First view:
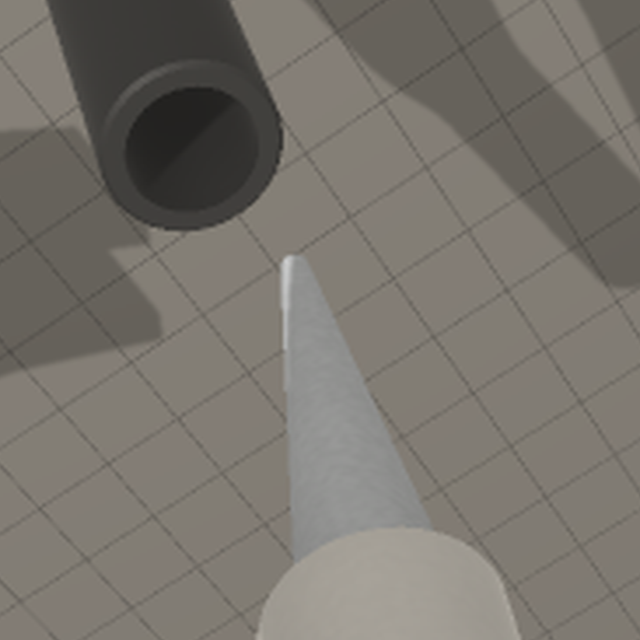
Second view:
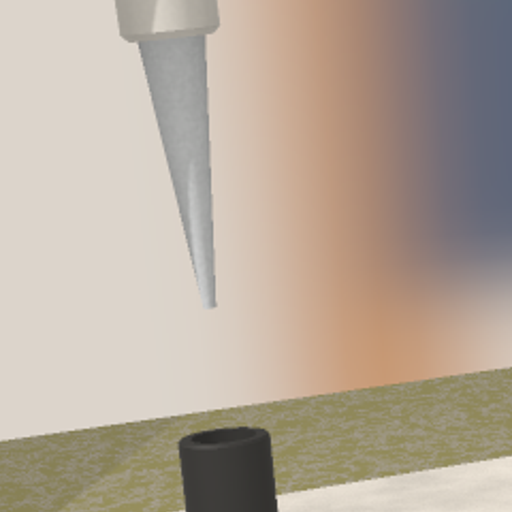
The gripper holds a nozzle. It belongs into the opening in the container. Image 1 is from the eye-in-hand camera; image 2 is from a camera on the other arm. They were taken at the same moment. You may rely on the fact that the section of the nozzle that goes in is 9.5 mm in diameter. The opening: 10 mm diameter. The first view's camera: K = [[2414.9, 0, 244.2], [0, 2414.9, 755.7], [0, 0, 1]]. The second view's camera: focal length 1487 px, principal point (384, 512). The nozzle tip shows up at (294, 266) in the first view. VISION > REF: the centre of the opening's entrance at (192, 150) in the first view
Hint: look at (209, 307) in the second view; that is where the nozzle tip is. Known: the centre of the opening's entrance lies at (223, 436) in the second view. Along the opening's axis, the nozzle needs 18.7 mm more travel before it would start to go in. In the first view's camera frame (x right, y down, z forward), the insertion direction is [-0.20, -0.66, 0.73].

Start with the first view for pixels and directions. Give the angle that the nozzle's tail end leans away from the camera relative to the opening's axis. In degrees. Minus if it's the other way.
-2.3
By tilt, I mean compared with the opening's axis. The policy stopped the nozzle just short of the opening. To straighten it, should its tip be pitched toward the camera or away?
Its tip should be pitched toward the camera.
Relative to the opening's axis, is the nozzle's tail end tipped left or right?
left
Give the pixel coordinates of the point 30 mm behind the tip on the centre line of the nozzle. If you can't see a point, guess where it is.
(359, 531)
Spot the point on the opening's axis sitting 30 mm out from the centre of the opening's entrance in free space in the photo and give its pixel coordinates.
(277, 375)
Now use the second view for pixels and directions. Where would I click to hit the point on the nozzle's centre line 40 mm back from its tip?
(169, 24)
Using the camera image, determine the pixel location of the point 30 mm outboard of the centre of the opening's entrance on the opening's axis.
(201, 231)
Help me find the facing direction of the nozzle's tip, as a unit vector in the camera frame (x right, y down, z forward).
[0.10, 0.94, 0.33]
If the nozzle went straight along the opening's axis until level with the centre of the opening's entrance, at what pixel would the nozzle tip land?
(223, 431)
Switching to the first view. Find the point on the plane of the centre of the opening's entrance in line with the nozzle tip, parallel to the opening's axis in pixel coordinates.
(240, 134)
